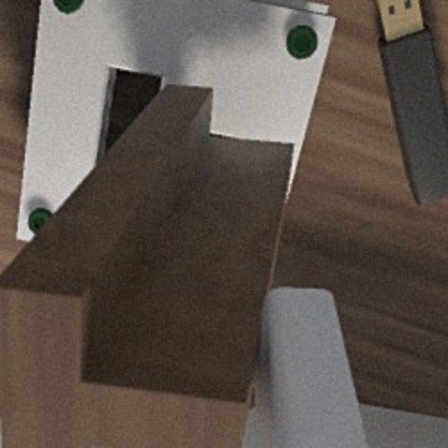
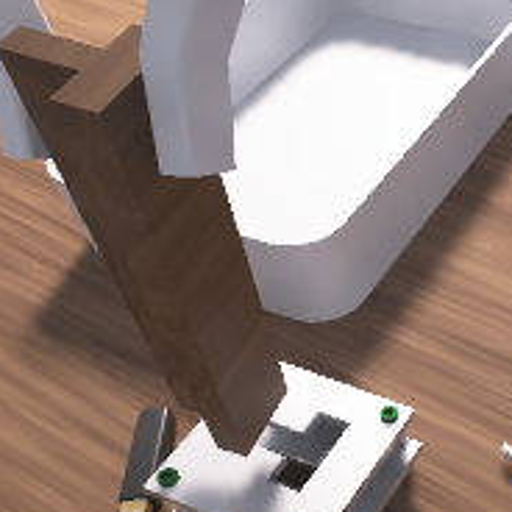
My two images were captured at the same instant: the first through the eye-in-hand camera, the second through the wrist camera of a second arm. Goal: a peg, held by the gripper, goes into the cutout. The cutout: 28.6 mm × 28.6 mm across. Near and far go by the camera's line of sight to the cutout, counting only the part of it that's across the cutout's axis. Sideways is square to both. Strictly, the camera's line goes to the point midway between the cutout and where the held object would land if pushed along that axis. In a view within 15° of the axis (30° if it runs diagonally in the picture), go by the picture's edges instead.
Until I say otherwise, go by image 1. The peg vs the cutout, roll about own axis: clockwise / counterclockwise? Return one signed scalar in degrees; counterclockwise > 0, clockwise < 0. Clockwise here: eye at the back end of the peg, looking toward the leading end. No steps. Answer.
8

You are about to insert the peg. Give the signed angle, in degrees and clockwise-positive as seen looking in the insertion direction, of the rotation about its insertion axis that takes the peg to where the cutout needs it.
+8°

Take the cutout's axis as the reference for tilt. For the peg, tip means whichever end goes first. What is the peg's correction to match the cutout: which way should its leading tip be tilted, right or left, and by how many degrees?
Left, 6 degrees

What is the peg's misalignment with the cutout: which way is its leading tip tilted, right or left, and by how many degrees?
Right, 6 degrees

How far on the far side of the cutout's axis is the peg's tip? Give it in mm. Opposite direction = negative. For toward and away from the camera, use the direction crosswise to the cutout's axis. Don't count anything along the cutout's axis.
-3.6

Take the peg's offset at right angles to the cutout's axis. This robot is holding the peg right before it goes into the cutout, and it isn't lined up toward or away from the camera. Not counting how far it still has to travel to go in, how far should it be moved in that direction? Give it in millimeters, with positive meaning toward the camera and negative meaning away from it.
-3.6 mm

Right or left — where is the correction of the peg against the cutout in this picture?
Left
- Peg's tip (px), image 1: (226, 156)
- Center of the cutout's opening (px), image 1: (162, 147)
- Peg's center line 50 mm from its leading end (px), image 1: (191, 240)
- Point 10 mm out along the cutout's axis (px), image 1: (159, 160)
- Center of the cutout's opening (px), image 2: (285, 441)
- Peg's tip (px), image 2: (227, 410)
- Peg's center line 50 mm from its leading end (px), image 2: (171, 282)
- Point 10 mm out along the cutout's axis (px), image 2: (276, 420)
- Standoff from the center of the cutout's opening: 12.7 mm
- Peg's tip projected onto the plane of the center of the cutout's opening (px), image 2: (241, 437)
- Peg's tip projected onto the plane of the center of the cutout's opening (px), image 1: (227, 139)
